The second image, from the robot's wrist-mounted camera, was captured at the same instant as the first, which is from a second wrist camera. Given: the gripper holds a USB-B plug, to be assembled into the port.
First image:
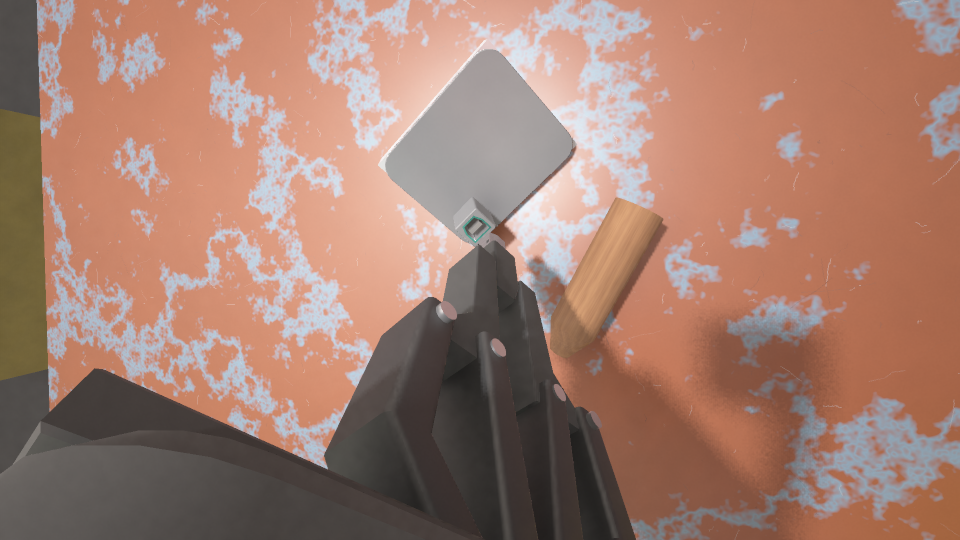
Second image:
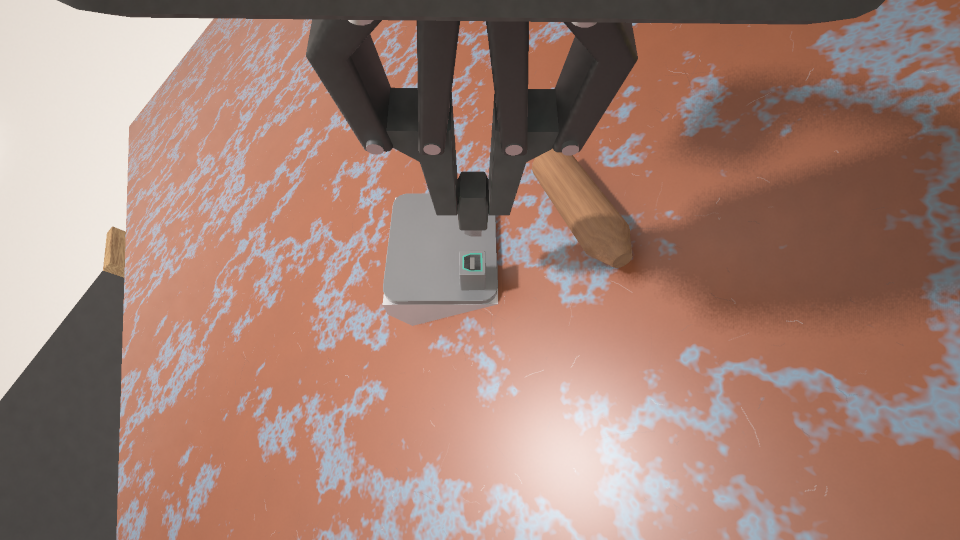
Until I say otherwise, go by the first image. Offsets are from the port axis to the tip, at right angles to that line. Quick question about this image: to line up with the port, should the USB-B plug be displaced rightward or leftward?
It should be displaced leftward.

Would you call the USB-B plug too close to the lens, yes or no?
Yes

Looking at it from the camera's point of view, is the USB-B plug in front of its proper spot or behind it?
front

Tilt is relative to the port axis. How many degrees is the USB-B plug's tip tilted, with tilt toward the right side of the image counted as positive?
8°

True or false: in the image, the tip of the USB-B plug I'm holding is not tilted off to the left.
True

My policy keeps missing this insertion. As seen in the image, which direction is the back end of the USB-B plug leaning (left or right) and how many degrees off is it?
Left, 8 degrees
